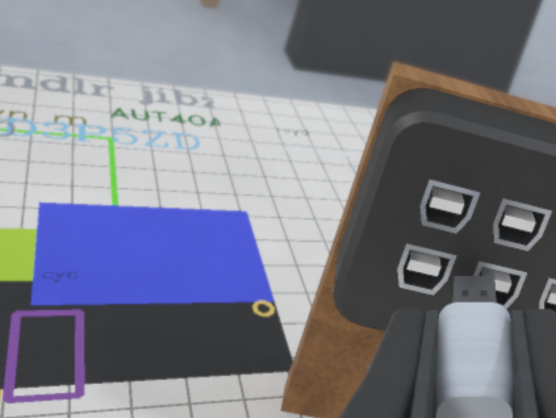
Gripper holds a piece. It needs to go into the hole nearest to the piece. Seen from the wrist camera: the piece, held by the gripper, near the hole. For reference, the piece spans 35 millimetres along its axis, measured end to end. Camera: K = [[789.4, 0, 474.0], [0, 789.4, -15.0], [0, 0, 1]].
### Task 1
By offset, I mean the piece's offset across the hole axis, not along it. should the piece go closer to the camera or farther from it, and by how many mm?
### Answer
farther from the camera, 2.5 mm
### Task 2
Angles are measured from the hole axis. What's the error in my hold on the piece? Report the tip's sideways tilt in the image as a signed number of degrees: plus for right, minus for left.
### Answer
6°
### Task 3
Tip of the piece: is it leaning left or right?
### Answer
Right.
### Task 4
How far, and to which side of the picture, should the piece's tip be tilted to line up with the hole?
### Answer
6° to the left
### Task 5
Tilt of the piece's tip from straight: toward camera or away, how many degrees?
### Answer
Away, 3°
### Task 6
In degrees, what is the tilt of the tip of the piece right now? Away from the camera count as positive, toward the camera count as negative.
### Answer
+3°
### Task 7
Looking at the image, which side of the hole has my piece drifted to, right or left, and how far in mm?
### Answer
Left, 4.3 mm
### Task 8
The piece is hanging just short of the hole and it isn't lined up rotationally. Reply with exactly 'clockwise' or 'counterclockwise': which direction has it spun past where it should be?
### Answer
counterclockwise
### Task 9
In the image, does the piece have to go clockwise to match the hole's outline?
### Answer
Yes.
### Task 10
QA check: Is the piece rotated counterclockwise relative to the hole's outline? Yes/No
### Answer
Yes
